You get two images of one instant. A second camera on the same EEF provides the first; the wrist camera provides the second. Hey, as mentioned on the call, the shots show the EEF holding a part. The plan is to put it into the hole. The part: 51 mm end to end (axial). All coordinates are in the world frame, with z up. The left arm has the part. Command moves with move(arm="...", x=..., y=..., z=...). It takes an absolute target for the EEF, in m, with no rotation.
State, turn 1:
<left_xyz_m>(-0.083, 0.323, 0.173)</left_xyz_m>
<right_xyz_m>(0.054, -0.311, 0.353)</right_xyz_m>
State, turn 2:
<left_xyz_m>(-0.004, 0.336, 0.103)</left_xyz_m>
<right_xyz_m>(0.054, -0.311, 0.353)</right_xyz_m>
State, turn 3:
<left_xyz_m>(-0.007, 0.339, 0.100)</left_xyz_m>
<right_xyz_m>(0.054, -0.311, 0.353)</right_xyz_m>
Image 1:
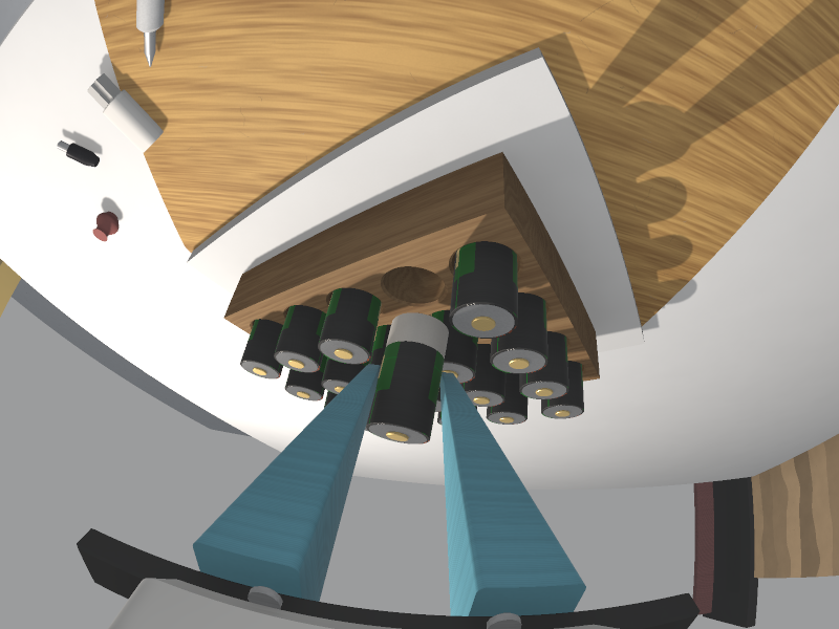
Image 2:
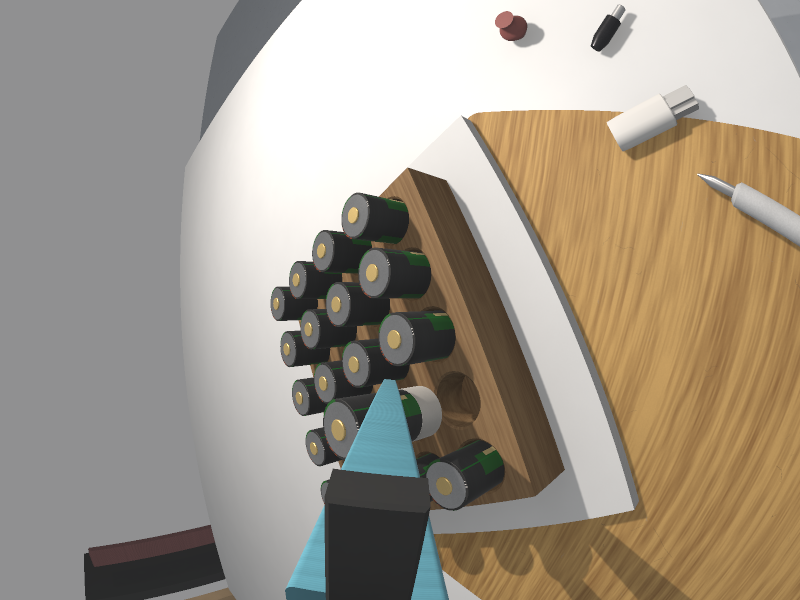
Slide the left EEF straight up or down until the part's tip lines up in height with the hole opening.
move(arm="left", x=-0.007, y=0.339, z=0.084)
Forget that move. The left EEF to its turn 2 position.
move(arm="left", x=-0.004, y=0.336, z=0.103)
